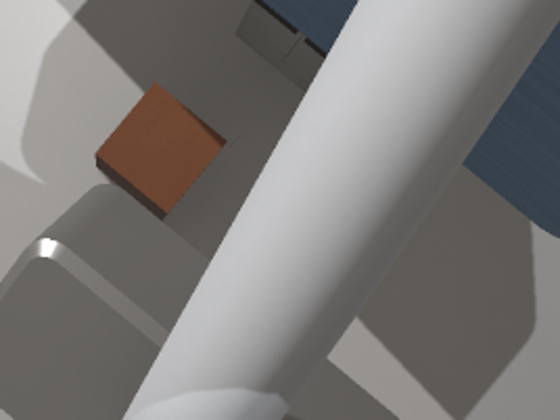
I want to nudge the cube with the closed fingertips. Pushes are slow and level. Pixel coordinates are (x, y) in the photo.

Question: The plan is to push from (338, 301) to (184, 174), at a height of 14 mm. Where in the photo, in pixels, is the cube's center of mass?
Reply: (158, 155)

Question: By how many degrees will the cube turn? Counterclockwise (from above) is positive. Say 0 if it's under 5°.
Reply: 0
